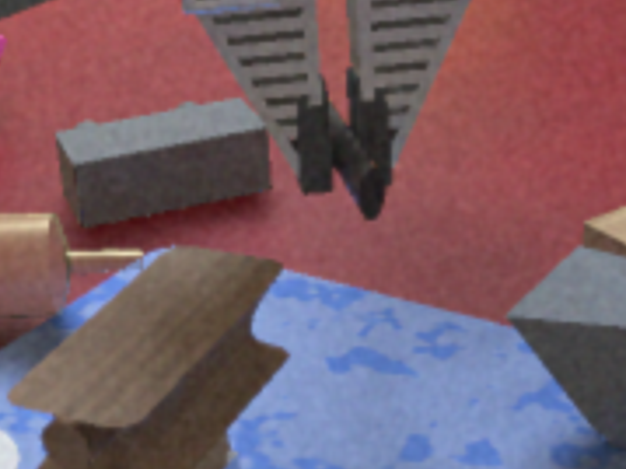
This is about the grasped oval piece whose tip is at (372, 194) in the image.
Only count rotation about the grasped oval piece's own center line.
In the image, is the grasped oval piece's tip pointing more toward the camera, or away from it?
Toward

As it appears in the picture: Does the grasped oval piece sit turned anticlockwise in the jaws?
No
